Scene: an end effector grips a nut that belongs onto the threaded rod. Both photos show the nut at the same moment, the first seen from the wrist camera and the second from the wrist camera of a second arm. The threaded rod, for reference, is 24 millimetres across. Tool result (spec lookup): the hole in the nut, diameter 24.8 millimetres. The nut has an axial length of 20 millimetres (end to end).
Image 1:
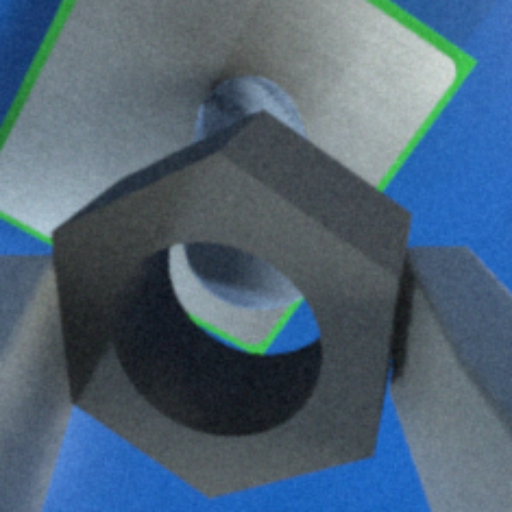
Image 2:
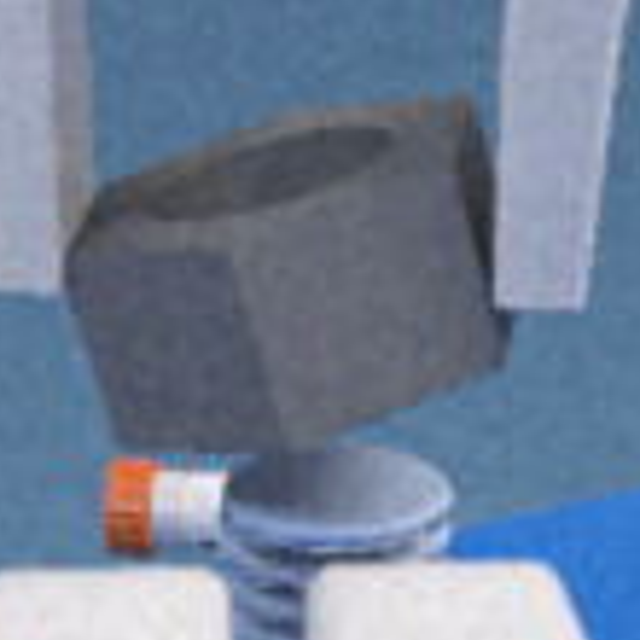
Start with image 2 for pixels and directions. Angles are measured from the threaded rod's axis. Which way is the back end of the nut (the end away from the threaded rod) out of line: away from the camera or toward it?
Away from the camera
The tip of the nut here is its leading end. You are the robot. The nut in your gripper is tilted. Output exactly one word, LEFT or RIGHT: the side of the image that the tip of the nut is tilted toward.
RIGHT
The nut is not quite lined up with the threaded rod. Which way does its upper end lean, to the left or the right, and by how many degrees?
To the left, 16°
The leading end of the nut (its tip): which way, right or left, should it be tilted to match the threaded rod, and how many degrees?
Left, 16°
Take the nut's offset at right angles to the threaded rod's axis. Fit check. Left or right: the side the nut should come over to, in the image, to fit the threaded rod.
Right
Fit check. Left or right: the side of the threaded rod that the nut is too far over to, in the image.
Left
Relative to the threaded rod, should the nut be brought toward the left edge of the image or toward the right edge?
It should be brought toward the right edge.
